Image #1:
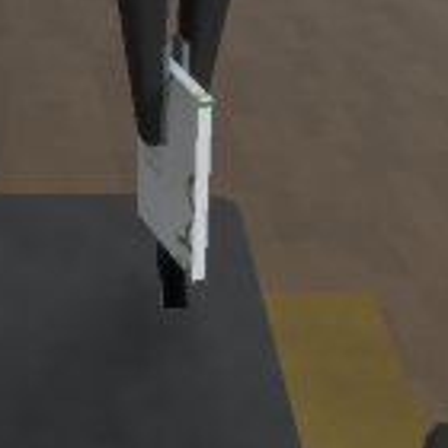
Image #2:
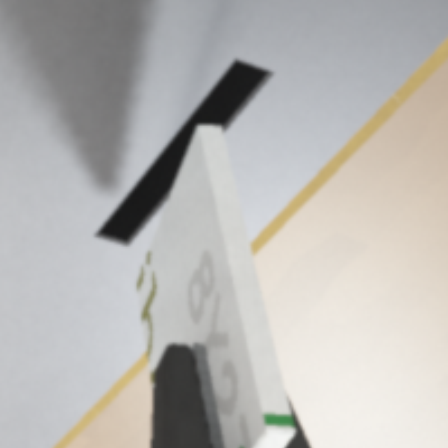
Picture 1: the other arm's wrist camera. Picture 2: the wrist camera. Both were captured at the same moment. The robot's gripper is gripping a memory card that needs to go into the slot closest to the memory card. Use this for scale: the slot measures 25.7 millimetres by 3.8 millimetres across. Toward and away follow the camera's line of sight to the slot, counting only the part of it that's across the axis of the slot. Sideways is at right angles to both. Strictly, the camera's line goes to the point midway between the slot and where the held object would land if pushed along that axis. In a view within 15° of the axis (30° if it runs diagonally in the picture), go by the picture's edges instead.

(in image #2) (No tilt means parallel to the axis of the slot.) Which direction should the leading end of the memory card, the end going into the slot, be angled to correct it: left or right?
left

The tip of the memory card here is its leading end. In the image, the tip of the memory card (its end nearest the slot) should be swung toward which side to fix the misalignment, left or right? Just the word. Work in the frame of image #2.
left

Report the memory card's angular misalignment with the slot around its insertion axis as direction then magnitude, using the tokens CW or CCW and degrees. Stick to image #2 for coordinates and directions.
CCW 19

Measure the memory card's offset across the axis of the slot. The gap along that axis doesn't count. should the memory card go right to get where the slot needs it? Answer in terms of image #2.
yes

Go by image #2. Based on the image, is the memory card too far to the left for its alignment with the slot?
Yes

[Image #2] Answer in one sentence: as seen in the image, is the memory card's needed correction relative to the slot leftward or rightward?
Its needed correction is rightward.

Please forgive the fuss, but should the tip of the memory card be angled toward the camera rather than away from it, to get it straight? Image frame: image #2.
No

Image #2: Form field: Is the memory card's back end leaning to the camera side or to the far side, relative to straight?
The back end leans 4° to the far side.

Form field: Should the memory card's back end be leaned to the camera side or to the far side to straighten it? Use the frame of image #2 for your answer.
The back end should be leaned 4° to the camera side.

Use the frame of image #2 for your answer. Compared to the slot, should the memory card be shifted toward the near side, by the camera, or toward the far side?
Toward the near side, 1 mm.

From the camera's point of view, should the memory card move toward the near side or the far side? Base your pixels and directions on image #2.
Toward the near side.
